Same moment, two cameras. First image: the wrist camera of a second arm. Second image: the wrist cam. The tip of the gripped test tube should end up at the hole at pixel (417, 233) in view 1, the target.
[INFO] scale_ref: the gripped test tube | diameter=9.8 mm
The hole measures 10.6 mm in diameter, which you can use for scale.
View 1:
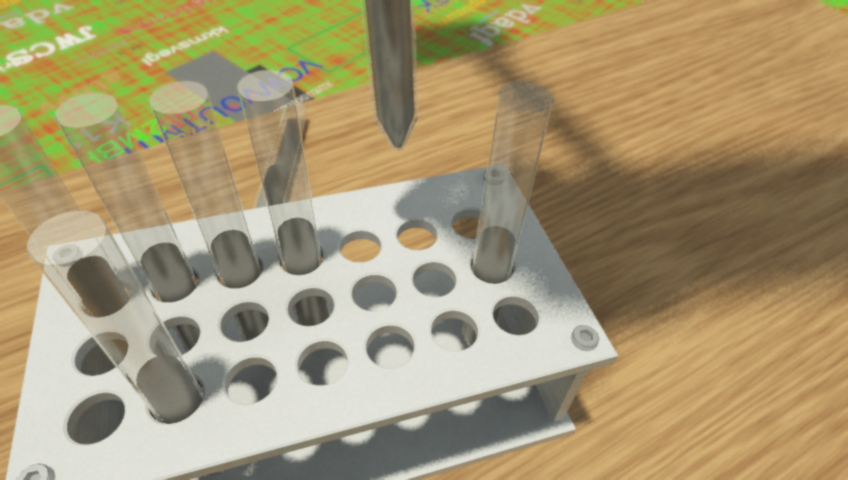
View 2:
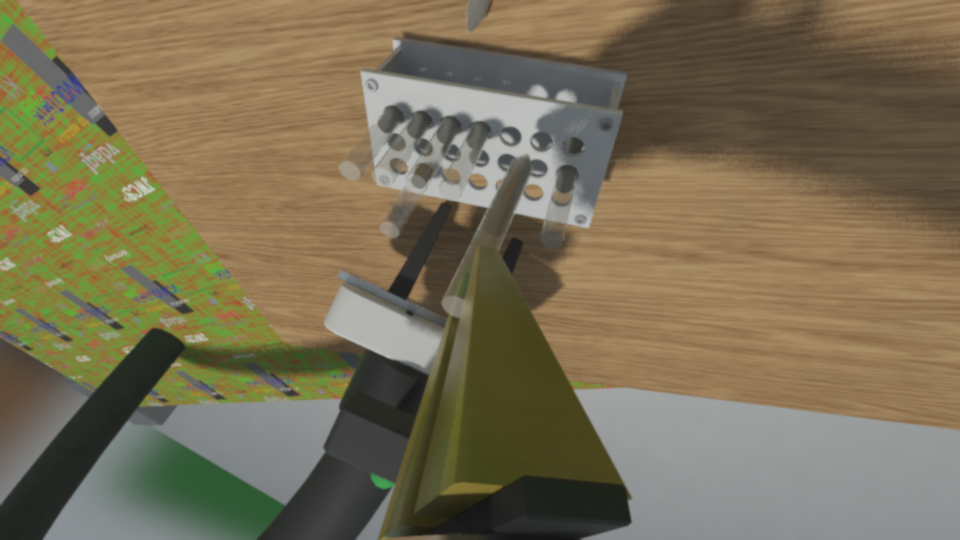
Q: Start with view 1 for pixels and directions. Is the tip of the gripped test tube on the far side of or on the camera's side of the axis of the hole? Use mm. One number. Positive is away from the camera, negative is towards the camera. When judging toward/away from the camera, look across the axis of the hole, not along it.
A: 5.3

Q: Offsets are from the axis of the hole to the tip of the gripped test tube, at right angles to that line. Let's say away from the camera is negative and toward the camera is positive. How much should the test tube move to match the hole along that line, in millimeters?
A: +5.3 mm

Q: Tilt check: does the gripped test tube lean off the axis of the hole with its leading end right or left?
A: Right

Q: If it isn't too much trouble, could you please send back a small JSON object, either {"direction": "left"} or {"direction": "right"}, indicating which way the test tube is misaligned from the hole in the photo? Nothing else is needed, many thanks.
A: {"direction": "left"}

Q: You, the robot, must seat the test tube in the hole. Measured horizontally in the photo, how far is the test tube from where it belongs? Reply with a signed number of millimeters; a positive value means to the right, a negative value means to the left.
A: -5.0 mm
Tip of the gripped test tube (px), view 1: [398, 147]
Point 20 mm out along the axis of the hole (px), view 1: [419, 175]
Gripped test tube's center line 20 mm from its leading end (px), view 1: [392, 71]
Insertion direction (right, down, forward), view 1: [-0.03, 0.66, 0.75]
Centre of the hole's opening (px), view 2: [541, 142]
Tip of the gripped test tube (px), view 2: [526, 156]
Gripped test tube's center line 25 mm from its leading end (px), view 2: [511, 188]
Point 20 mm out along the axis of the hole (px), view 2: [533, 165]
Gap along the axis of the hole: 23.6 mm
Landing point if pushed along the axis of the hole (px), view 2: [536, 128]
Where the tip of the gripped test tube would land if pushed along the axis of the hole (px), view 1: [398, 218]

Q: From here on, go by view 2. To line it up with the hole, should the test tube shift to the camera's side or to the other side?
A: the other side
